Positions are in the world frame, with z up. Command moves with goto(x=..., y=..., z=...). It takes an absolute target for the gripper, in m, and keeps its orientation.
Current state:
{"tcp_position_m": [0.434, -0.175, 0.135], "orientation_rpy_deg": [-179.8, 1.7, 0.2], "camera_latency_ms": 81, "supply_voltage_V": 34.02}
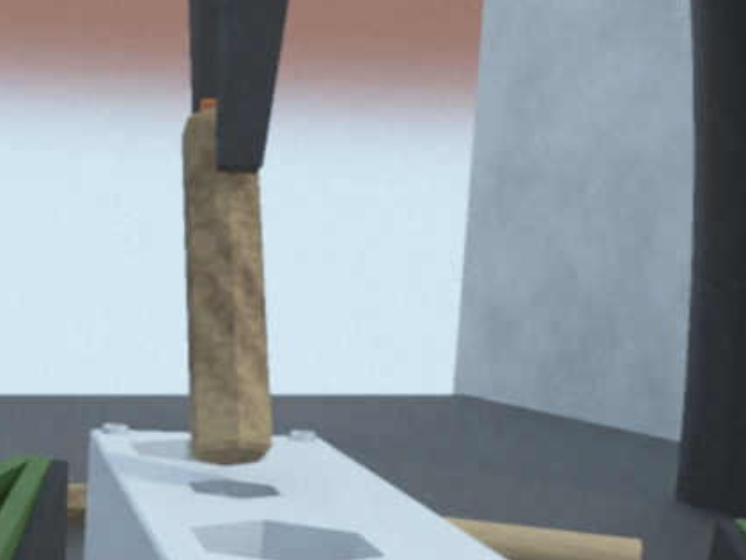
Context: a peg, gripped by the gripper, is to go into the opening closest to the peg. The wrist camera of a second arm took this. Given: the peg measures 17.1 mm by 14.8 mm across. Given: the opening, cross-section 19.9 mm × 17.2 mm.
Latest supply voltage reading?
34.02 V
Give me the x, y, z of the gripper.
[0.434, -0.175, 0.135]
